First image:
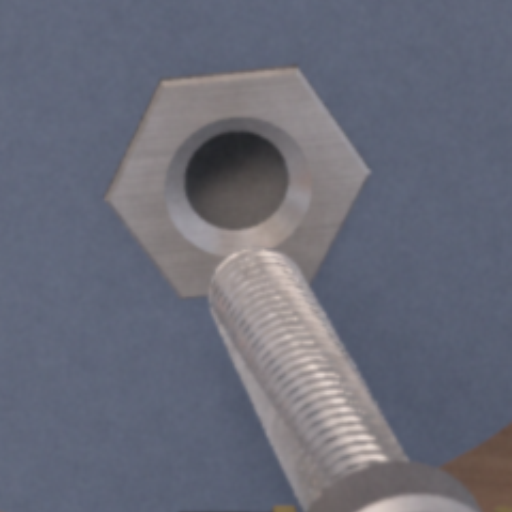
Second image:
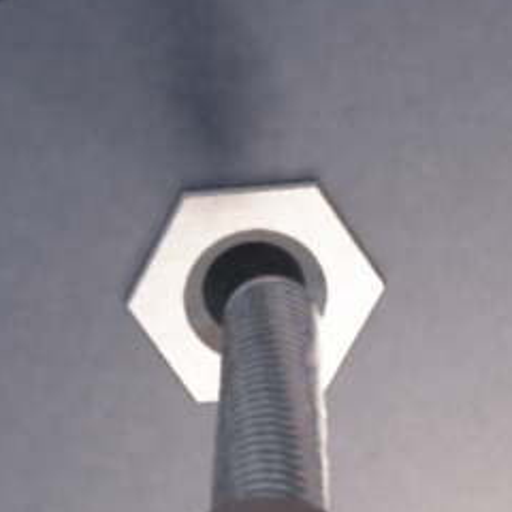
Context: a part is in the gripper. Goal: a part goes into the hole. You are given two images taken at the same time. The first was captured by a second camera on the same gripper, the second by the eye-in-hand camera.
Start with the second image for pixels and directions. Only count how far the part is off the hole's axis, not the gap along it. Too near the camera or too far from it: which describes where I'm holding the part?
Too near the camera.
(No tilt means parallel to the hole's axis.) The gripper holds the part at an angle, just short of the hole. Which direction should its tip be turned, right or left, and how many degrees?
Left, 6 degrees
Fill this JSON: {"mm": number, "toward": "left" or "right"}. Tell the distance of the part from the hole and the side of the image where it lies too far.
{"mm": 0.9, "toward": "right"}
